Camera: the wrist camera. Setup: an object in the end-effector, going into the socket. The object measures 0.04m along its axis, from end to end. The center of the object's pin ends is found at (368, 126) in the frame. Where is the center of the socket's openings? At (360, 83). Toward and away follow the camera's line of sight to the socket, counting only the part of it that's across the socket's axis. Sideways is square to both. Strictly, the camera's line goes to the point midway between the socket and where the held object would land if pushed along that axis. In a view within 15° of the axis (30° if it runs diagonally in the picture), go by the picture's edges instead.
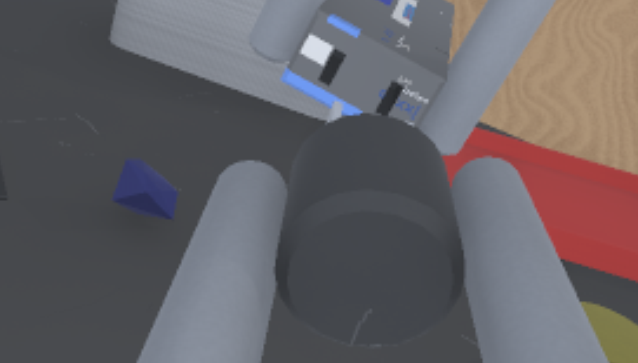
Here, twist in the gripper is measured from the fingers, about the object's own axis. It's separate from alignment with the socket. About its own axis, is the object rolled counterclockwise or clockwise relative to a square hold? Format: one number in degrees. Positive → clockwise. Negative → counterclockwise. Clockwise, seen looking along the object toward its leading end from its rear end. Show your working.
Across its leading end, its midline runs from (328, 115) to (407, 137)
Square in the fingers, that would run from (326, 127) to (409, 126)
So it's rolled about 18° clockwise
Answer: 18
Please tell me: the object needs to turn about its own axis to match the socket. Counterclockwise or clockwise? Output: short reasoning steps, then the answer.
Across its leading end, its midline runs from (328, 115) to (407, 137)
Matched to the socket, that would run from (331, 109) to (404, 143)
So it's rolled about 10° counterclockwise
Answer: Clockwise
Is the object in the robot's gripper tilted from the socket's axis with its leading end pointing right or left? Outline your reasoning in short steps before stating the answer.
Leading end at (368, 126)
30 mm back along its center line: (369, 230)
If it were straight, that would be at (337, 213)
The difference has a component of 36.6 px right
At about 7.54 px/mm, that's 36.6 / 7.54 = 4.9 mm
Its rear end leans asin(4.9 / 30) = 9° that way, so its leading end points left
Answer: Left
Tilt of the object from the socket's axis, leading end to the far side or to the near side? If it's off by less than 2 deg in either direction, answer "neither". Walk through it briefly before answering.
Leading end at (368, 126)
30 mm back along its center line: (369, 230)
If it were straight, that would be at (337, 213)
The difference has a component of 4.5 px to the far side
At about 6.69 px/mm, that's 4.5 / 6.69 = 0.7 mm
Its rear end leans asin(0.7 / 30) = 1° that way, so its leading end points to the near side
Answer: neither
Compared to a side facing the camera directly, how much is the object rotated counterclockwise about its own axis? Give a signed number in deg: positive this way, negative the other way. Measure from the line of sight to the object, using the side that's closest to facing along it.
-18
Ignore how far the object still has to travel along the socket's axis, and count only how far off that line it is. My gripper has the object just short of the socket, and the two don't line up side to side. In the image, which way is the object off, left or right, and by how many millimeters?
Right, 4.2 mm
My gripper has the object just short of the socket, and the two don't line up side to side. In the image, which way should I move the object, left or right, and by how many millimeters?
Left, 4.2 mm
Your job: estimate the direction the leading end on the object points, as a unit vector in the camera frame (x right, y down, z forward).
[-0.01, -0.32, 0.95]
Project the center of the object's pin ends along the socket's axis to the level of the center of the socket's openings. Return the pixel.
(379, 95)
